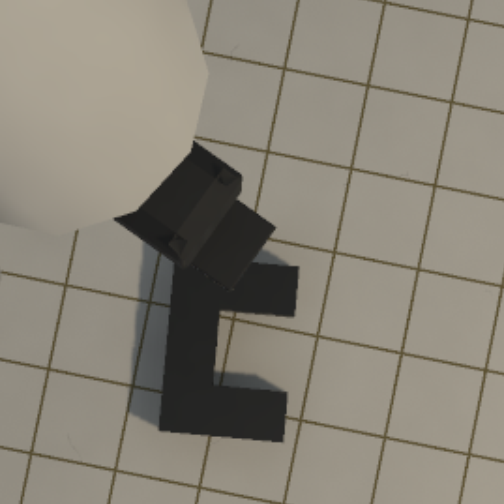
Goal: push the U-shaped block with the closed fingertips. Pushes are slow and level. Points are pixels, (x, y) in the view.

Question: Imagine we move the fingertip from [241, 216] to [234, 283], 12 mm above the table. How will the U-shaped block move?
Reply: It slides along with almost no turn.
